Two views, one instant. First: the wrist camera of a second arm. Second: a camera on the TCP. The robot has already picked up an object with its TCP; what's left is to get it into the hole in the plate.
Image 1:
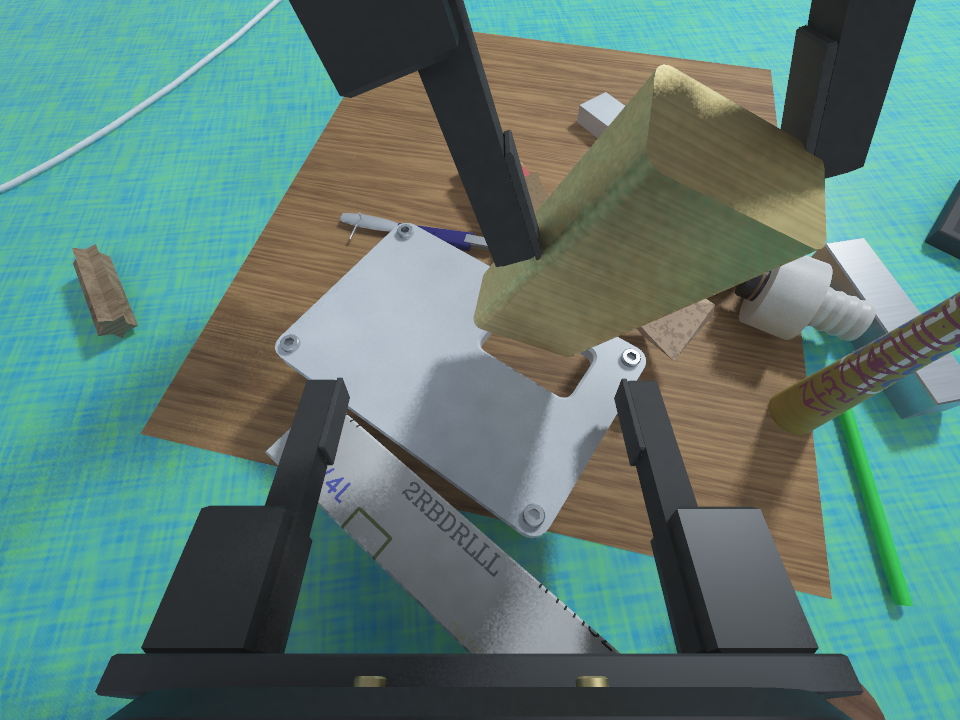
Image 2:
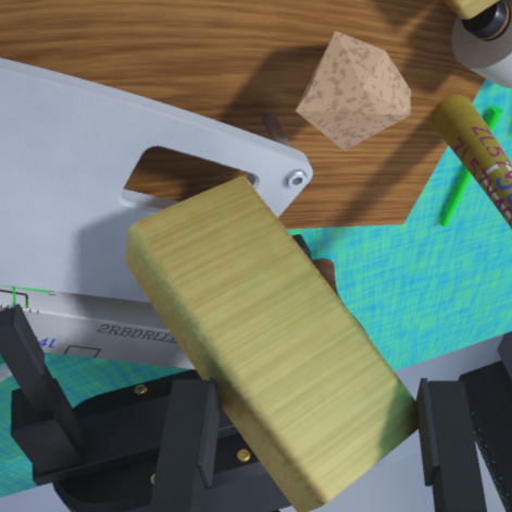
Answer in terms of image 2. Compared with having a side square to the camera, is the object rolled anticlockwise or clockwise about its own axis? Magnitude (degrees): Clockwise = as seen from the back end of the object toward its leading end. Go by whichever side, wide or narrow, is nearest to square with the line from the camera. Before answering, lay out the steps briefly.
Across its leading end, its midline runs from (126,248) to (240,196)
Square to the camera, that would run from (131,261) to (241,181)
So it's rolled about 25° clockwise
Answer: Clockwise, 25°

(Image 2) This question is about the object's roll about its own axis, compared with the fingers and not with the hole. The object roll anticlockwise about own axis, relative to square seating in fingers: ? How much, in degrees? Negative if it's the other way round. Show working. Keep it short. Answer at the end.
Across its leading end, its midline runs from (126,248) to (240,196)
Square in the fingers, that would run from (130,260) to (241,182)
So it's rolled about 23° clockwise
Answer: -23

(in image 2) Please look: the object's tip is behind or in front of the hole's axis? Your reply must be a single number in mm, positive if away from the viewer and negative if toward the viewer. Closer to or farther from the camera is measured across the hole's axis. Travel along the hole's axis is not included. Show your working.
Image 2: leading end at (185,220), hole at (189,189)
Image 1: leading end at (530,314), hole at (536,349)
Let g be the gap along the axis, d the offset away from image 2's camera, and s the offset to the right in image 2
s ≈ -3.3 mm
In image 2 it looks 7.8 mm out along the axis: 0.7 g + 0.71 d + 0.01 s = 7.8
In image 1 it looks 10.5 mm out along the axis: 0.49 g - 0.83 d + 0.27 s = 10.5
Solving: g = 15.7 mm, d = -4.5 mm
Answer: -4.5

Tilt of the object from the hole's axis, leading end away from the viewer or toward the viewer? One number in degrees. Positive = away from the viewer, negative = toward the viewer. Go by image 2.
-15

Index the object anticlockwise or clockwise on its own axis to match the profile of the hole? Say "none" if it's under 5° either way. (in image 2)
Clockwise

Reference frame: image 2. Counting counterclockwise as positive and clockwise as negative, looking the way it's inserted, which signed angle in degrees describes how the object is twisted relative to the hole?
25°

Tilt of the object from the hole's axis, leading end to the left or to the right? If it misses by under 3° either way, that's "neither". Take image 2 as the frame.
Left

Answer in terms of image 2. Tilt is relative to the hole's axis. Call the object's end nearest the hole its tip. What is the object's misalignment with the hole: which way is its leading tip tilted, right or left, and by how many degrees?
Left, 19 degrees
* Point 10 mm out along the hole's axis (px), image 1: (540,334)
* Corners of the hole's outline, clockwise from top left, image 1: (509,303), (598,353), (567,400), (476,344)
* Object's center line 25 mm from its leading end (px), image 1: (570,285)
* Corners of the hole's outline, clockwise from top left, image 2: (149,145), (260,178), (224,225), (117,201)
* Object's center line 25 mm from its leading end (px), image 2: (237,293)
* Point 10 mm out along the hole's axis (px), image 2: (196,213)
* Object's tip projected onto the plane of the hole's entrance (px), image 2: (176,181)
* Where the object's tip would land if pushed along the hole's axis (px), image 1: (526,338)

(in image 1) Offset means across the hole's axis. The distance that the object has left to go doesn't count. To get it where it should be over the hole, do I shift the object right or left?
right

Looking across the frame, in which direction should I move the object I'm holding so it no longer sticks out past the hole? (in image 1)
To the right.
